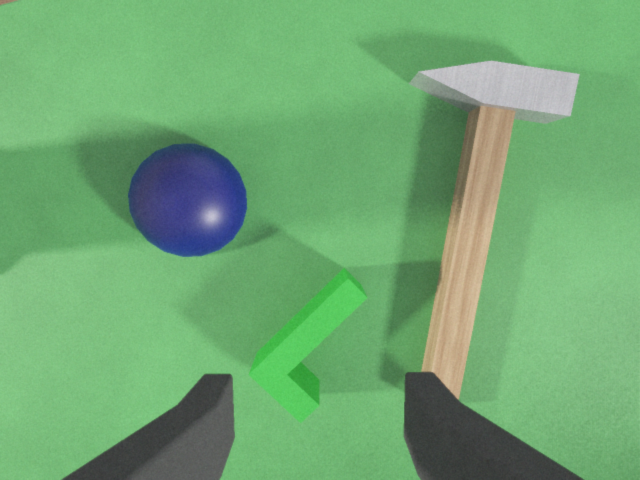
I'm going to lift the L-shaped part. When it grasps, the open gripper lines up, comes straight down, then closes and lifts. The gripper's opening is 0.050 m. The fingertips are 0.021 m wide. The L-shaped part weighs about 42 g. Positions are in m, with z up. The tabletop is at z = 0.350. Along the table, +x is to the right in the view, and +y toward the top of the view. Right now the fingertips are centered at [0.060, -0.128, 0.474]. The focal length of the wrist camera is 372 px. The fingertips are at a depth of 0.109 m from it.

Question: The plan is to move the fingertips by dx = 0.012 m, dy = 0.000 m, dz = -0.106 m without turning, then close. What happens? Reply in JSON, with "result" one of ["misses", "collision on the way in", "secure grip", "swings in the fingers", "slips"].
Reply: {"result": "secure grip"}

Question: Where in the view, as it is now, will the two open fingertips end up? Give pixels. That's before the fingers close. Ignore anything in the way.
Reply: [296, 303] and [383, 302]

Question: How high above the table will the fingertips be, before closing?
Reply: 0.018 m

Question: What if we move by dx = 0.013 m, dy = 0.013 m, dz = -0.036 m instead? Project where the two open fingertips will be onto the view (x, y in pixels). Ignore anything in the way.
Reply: [288, 323] and [417, 322]

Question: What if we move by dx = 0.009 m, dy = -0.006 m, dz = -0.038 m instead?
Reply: [278, 366] and [404, 365]

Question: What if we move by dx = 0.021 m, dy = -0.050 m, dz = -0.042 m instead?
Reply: [310, 463] and [428, 462]

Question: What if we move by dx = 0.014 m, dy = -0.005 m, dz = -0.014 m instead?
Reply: [285, 396] and [435, 395]

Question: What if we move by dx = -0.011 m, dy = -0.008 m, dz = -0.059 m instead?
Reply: [239, 350] and [349, 349]

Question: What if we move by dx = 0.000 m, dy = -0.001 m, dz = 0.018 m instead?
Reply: [217, 453] and [421, 451]

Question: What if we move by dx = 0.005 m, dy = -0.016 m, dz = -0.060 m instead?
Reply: [274, 366] and [383, 365]

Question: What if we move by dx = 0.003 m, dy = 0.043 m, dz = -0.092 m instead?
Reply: [276, 230] and [371, 229]
